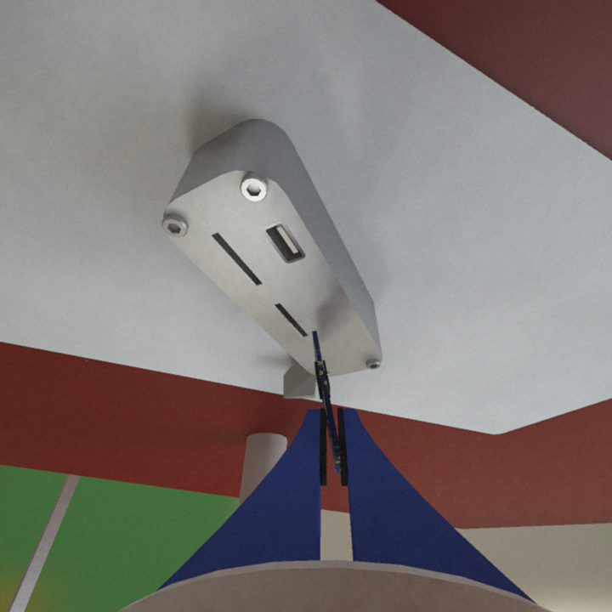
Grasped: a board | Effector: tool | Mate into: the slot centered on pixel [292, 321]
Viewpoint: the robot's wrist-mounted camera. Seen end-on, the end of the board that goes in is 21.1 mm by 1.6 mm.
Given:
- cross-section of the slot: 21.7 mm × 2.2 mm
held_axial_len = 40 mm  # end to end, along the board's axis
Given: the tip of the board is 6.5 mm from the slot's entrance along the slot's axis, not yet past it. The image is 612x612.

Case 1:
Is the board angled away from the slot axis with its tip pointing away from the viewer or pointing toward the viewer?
away

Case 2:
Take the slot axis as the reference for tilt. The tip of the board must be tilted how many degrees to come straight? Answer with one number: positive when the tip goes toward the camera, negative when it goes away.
+4°

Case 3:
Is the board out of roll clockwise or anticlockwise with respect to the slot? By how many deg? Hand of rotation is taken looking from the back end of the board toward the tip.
clockwise, 22°

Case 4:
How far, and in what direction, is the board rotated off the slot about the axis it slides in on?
22 degrees clockwise

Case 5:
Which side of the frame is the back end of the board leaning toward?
Right

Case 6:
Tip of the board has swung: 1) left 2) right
1

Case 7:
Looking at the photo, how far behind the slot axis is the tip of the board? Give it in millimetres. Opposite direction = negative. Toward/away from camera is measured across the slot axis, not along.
7

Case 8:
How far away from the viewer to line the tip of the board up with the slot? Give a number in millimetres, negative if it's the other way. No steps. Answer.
-7
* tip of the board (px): [315, 348]
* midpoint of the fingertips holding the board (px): [331, 416]
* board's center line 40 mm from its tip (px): [337, 464]
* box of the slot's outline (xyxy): [274, 303, 308, 337]
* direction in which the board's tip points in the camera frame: [-0.13, -0.73, 0.68]
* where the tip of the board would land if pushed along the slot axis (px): [315, 333]
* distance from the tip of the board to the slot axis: 12 mm
